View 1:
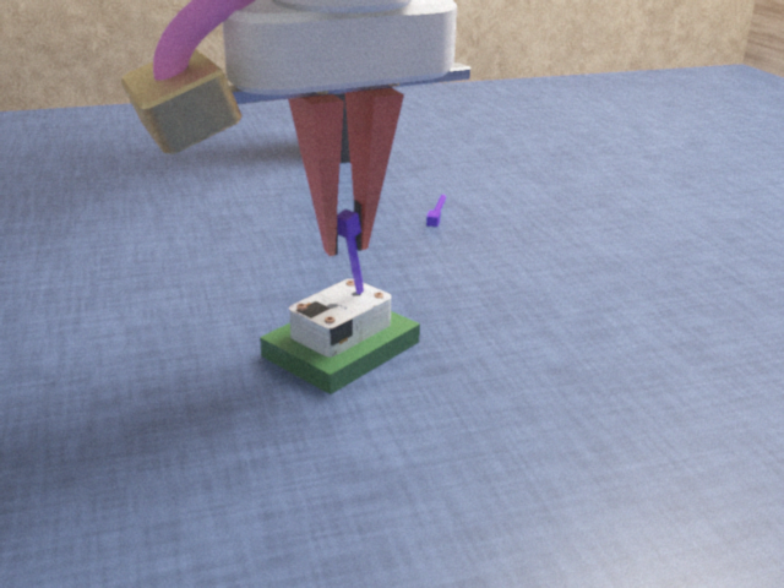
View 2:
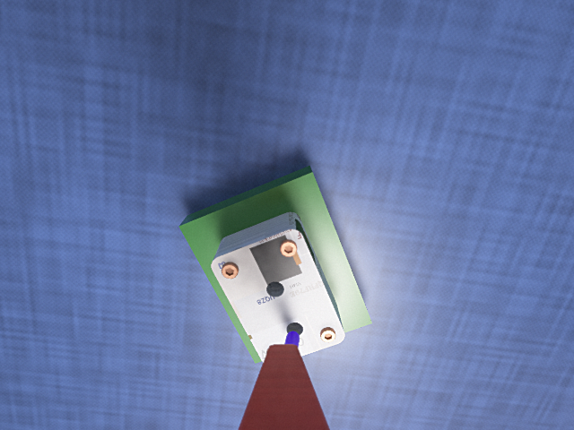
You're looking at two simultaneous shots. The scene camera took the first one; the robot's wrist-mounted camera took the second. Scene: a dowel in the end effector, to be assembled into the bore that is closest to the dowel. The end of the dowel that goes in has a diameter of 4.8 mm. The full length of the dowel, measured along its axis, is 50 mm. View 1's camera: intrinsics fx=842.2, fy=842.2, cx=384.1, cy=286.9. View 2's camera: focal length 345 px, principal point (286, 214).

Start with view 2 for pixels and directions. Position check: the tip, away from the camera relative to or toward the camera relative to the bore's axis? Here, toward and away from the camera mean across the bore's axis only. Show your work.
View 2: tip at (293, 335), bore at (294, 329)
View 1: tip at (360, 293), bore at (356, 294)
Let g be the gap along the axis, d the offset away from view 2's camera, and s the offset to the right in view 2
s ≈ -0.5 mm
In view 2 it looks 1.9 mm out along the axis: 0.61 g + 0.79 d = 1.9
In view 1 it looks 0.5 mm out along the axis: 0.88 g + 0.21 d + 0.42 s = 0.5
Solving: g = 0.3 mm, d = 2.2 mm
=> Away

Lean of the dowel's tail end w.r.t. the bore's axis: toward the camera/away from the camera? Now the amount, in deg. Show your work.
If it were straight, the dowel would be seen about 39° from end-on
It's seen about 27° from end-on
Its tail end leans 39 - 27 = 12° toward the camera, so its tip points away from the camera
=> Toward, 12 degrees

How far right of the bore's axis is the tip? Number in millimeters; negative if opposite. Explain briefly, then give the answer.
Tip at (293, 335), bore at (294, 329)
Gap along the axis ≈ 0.3 mm
Pushed straight in, it lands at (293, 334)
Its miss has a component of 1.6 px left
Scale that way ≈ 2.89 px/mm
Offset = 1.6 / 2.89 = 0.6 mm
=> -0.6

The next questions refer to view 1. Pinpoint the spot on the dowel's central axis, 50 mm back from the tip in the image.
(345, 215)

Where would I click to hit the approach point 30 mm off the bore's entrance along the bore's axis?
(355, 241)

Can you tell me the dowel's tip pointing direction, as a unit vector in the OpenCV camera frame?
[0.12, 0.76, 0.63]

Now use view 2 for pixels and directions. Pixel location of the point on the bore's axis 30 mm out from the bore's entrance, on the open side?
(298, 403)

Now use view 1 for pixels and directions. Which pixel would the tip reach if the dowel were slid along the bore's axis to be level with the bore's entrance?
(360, 293)

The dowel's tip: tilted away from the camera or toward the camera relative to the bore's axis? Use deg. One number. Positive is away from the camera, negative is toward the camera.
12
